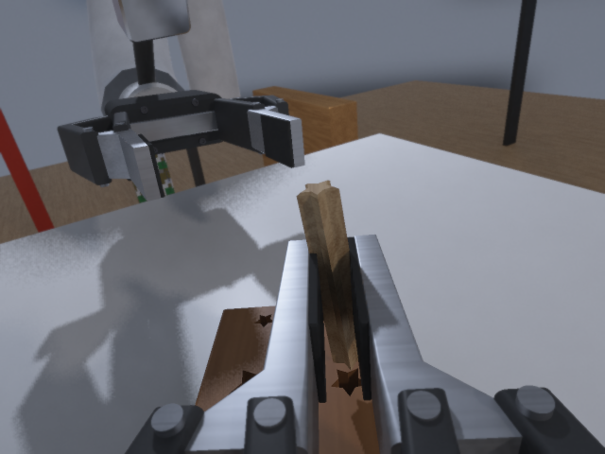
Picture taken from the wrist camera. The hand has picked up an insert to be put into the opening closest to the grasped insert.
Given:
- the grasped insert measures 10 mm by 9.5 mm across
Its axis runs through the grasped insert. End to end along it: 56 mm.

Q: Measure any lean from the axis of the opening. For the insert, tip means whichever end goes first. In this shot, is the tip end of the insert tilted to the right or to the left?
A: It's tilted to the right.
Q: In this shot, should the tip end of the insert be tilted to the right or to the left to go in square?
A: It should be tilted to the left.
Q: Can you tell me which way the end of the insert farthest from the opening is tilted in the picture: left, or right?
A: Left
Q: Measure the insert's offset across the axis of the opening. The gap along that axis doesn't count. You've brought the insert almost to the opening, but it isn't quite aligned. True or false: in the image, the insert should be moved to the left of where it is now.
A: True
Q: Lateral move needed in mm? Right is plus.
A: -0.9 mm
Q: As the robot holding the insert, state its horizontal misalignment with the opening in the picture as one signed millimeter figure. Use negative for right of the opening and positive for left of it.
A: -0.9 mm
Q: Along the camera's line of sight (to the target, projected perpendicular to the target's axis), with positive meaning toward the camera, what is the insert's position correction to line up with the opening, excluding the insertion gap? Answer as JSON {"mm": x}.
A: {"mm": 1.3}
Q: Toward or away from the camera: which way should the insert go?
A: Toward the camera
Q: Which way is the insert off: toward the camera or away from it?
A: Away from the camera, 1.3 mm.
